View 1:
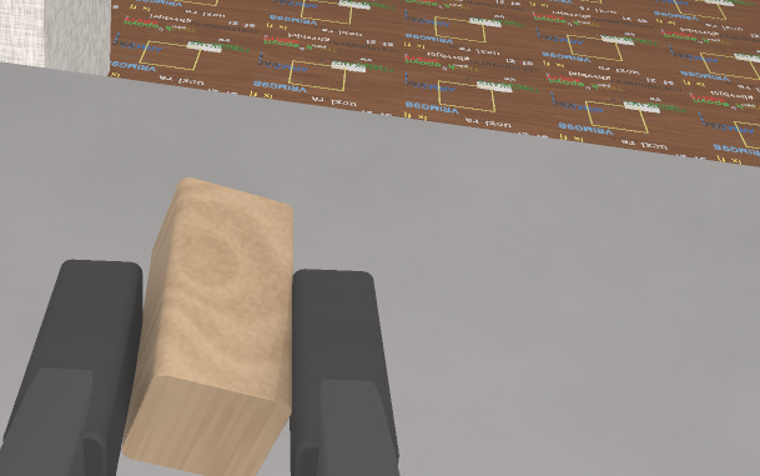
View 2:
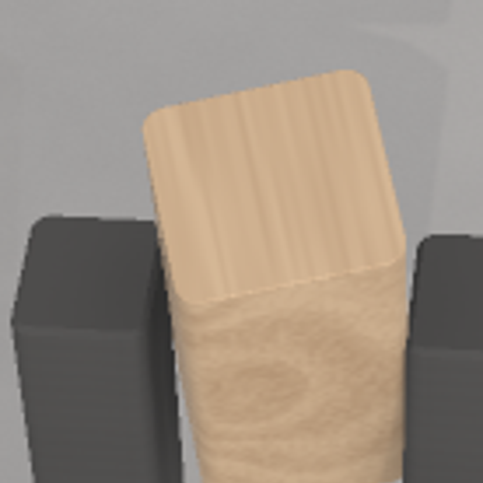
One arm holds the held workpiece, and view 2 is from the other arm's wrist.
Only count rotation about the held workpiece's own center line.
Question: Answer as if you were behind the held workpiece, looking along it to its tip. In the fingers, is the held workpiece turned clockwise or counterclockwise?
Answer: Clockwise
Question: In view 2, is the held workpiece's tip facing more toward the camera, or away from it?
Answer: Toward
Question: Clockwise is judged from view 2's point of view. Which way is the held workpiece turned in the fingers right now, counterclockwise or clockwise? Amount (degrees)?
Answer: 17° counterclockwise
